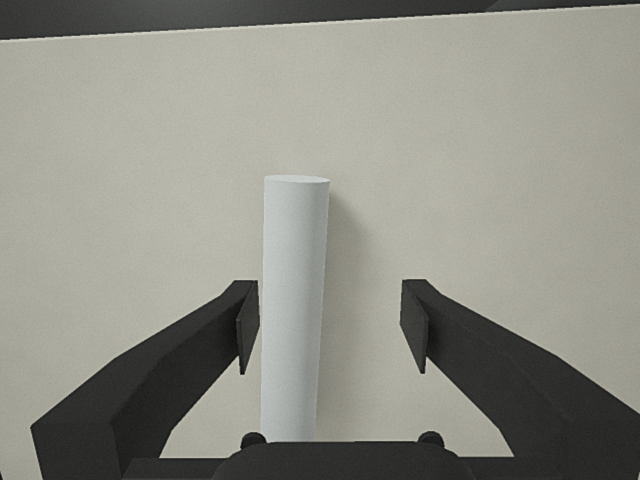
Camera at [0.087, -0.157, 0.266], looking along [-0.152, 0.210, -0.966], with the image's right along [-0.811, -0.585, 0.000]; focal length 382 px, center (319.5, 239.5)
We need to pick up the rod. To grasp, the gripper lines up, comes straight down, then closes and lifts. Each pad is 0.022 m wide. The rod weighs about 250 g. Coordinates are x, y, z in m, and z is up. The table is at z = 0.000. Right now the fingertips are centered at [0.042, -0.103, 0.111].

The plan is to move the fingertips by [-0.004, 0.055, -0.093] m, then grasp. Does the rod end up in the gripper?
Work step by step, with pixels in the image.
Open fingertips: [241, 309] and [329, 309]
Their height above the table: 0.018 m
Way in: clear.
The fingers overlap it by 0.023 m from their tips.
Width at the pads: 0.042 m
Once gripped, the pads press on it head-on.
Weight: about 250 g
Center of mass: [291, 322], 0.009 m horizontally from the middle of where it's gripped
The pads can hold that.
Answer: Yes.
